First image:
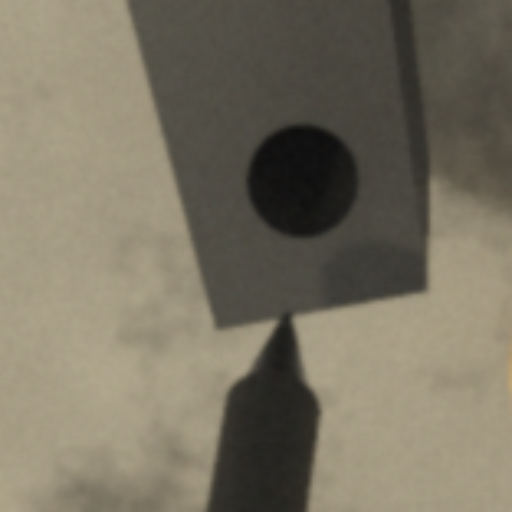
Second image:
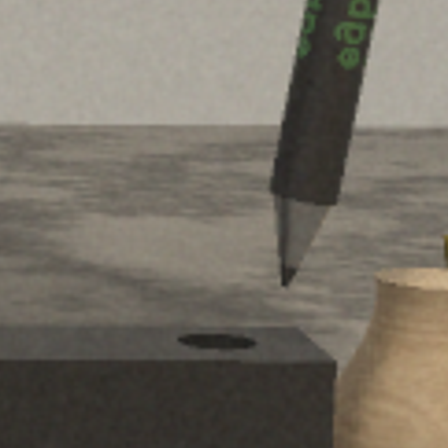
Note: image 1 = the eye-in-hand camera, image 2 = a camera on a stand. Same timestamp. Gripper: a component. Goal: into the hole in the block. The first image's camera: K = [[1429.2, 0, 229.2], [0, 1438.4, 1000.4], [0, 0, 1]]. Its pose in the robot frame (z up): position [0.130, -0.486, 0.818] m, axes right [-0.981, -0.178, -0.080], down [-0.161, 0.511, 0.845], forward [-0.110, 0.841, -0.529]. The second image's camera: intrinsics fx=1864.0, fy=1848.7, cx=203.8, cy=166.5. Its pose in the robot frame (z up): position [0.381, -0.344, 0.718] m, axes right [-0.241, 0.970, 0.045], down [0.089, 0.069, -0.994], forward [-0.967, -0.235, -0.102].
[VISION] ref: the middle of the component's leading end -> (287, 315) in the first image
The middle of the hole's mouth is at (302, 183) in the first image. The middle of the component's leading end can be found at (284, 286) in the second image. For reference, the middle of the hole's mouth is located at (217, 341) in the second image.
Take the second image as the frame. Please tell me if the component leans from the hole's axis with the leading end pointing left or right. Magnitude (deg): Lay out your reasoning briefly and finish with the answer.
Leading end at (284, 286)
30 mm back along its center line: (325, 85)
If it were straight, that would be at (295, 81)
The difference has a component of 30.0 px right
At about 7.03 px/mm, that's 30.0 / 7.03 = 4.3 mm
Its tail end leans asin(4.3 / 30) = 8° that way, so its leading end points left
=> Left, 8°
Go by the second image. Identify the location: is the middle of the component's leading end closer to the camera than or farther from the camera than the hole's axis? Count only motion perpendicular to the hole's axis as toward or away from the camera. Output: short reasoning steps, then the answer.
The second image: leading end at (284, 286), hole at (217, 341)
The first image: leading end at (287, 315), hole at (302, 183)
Let g be the gap along the axis, d the offset away from the second image's camera, and s the offset to the right in the second image
s ≈ 9.4 mm
In the second image it looks 8.4 mm out along the axis: 0.98 g + 0.19 d = 8.4
In the first image it looks -0.3 mm across the axis (right is positive): 1.0 d + 0.08 s = -0.3
Solving: g = 8.8 mm, d = -1.1 mm
=> Closer
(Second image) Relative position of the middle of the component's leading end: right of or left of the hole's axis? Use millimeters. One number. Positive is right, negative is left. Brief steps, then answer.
Leading end at (284, 286), hole at (217, 341)
Gap along the axis ≈ 8.8 mm
Pushed straight in, it lands at (281, 346)
Its miss has a component of 64.4 px right
Scale that way ≈ 6.88 px/mm
Offset = 64.4 / 6.88 = 9.4 mm
=> +9.4
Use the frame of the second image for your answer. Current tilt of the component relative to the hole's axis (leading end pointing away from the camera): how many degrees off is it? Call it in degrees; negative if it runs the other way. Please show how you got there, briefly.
If it were straight, the component would be seen about 81° from end-on
It's seen about 78° from end-on
Its tail end leans 81 - 78 = 3° closer to the camera, so its leading end points farther from the camera
=> +3
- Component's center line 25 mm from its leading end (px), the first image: (259, 494)
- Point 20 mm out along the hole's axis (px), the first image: (291, 294)
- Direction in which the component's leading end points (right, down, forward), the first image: [0.13, -0.91, 0.40]
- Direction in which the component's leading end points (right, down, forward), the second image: [-0.19, 0.97, 0.16]
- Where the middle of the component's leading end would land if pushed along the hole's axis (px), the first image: (292, 268)
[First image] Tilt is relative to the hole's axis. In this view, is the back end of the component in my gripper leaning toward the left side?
Yes
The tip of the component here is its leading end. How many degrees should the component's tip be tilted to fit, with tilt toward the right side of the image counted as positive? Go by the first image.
-2°
